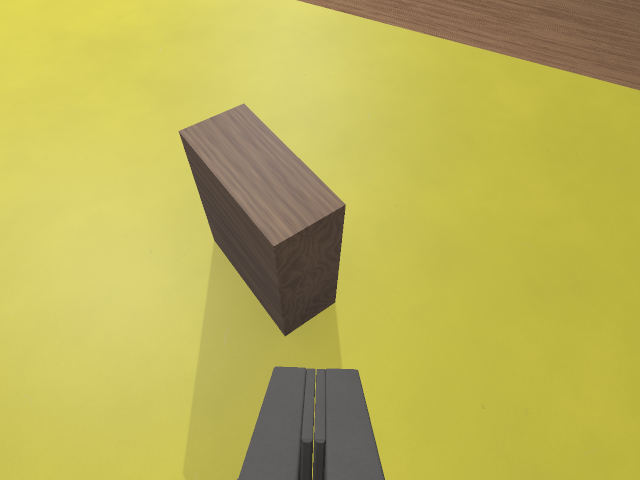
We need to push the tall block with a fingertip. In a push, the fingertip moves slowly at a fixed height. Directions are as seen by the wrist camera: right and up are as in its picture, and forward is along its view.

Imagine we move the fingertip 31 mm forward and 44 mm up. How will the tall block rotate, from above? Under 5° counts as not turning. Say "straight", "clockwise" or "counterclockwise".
counterclockwise

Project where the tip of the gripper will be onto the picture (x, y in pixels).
(316, 237)

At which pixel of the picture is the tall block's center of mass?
(265, 226)

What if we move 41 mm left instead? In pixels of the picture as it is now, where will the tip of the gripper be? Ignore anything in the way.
(165, 397)

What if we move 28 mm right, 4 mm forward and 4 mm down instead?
(412, 404)
